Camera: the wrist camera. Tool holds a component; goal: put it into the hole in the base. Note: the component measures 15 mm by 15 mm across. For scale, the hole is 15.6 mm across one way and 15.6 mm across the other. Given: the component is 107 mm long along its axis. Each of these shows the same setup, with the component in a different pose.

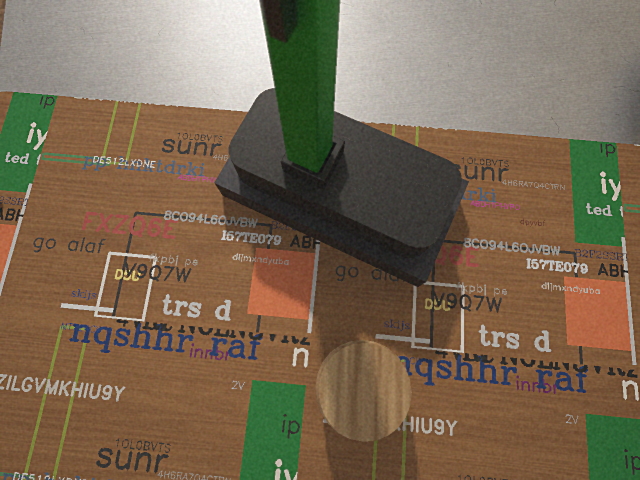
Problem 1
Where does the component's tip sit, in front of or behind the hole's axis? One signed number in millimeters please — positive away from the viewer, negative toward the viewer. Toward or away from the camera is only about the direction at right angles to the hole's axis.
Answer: -2
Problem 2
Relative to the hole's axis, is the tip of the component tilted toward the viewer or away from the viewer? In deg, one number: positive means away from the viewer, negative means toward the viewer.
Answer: 0

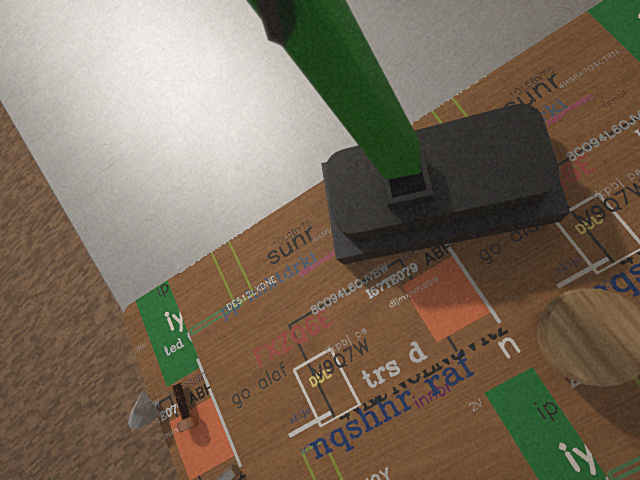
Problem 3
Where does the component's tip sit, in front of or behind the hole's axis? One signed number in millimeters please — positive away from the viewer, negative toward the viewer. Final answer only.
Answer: -2
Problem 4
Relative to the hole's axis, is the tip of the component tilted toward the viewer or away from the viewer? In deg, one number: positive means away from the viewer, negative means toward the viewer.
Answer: -9

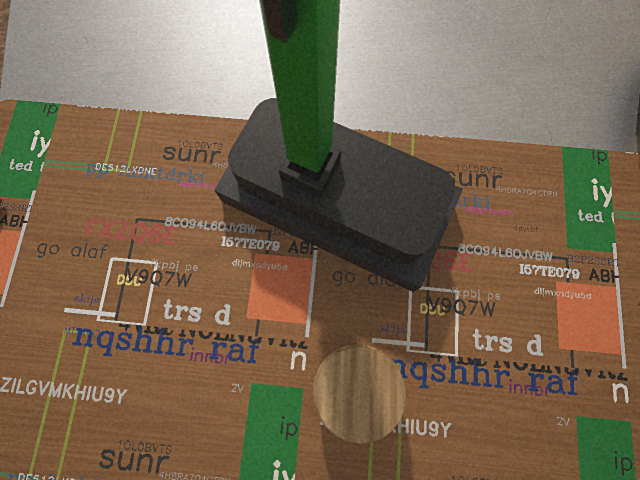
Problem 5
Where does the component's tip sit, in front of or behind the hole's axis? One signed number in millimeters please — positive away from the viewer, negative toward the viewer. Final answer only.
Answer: 0
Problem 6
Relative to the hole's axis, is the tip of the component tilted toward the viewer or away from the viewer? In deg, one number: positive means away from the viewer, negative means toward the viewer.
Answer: 0

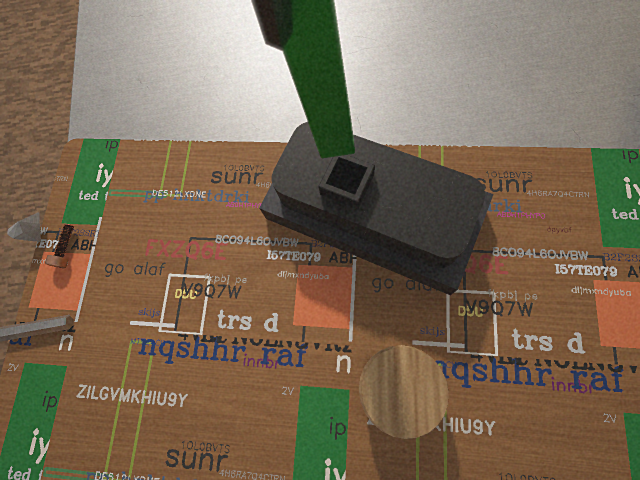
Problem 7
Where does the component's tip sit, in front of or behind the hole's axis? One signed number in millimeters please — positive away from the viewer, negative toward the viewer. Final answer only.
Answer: 4
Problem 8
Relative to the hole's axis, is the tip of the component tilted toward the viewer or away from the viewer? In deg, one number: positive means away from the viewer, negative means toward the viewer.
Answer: 5

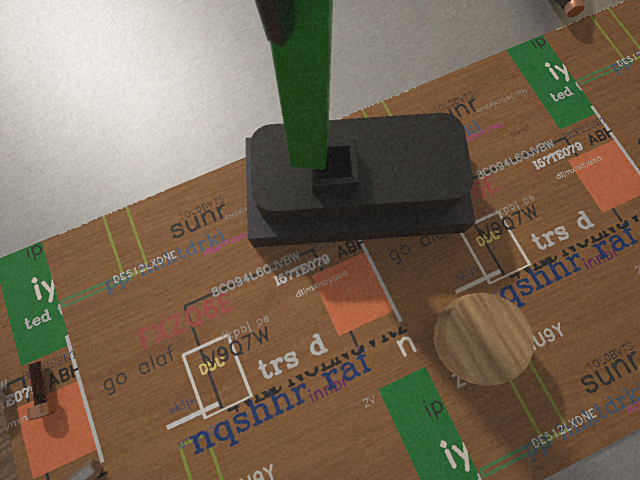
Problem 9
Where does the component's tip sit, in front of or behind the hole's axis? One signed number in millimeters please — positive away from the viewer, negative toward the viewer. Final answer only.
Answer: 0
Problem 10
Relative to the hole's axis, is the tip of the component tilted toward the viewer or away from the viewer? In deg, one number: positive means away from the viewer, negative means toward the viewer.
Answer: 1

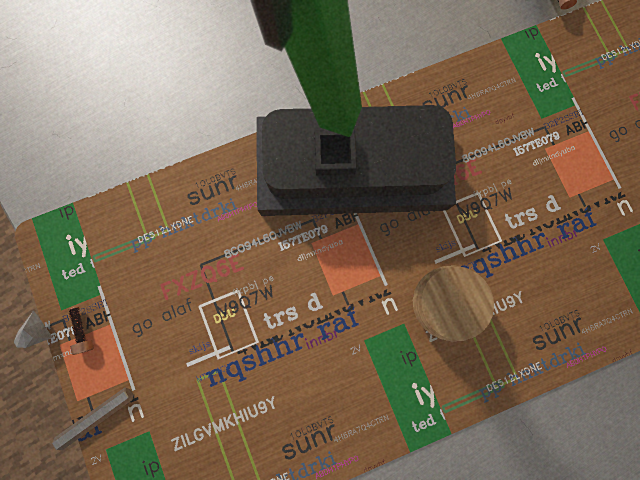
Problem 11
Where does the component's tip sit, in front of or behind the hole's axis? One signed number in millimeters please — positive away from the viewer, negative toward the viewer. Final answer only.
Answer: 2
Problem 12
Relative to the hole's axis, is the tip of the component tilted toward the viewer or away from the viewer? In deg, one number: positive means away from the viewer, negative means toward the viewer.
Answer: 5

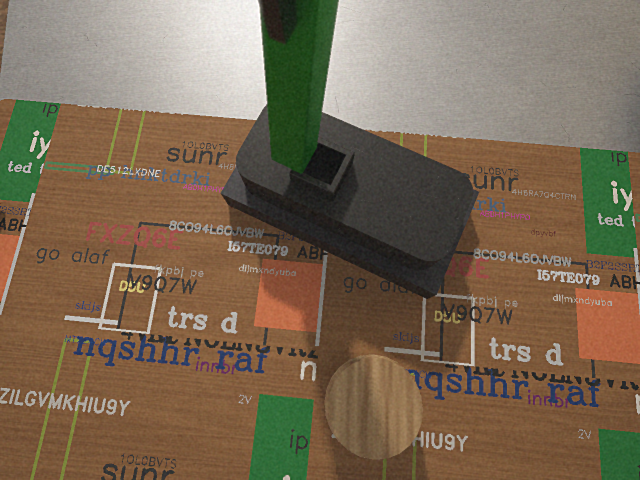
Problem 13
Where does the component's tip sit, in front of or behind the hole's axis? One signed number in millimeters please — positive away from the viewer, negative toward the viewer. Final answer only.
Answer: 5

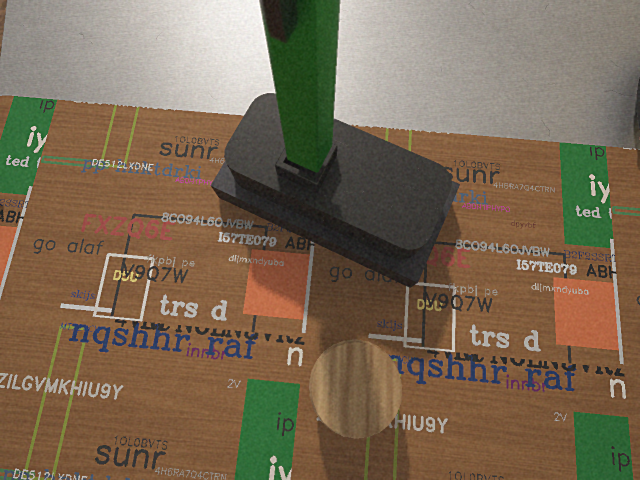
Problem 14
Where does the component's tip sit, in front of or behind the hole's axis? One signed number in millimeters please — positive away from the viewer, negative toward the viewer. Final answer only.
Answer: -2
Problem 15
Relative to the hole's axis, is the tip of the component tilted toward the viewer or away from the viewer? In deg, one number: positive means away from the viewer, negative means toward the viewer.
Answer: 0
